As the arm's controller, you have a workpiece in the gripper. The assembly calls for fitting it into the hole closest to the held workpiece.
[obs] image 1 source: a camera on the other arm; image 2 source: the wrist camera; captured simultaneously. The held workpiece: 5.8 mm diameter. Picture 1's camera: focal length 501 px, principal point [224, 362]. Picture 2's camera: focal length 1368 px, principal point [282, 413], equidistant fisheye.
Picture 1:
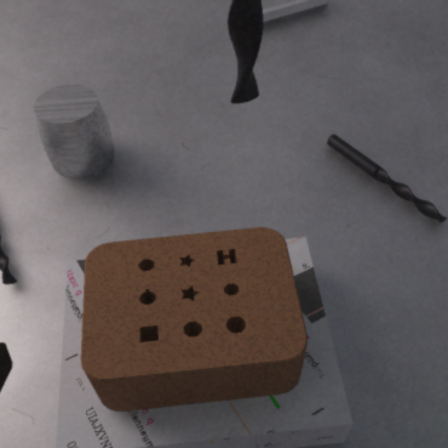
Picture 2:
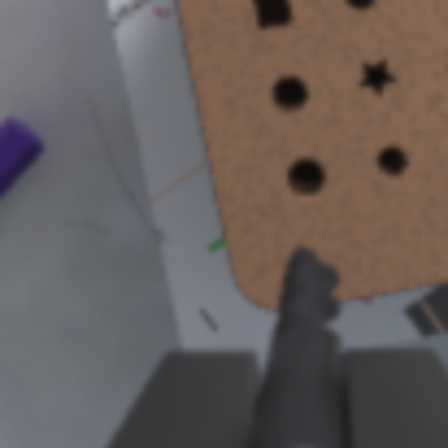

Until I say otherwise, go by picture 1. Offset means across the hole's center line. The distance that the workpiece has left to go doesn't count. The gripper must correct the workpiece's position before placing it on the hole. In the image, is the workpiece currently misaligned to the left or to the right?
To the right
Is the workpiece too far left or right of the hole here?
right
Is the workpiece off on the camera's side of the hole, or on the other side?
the other side
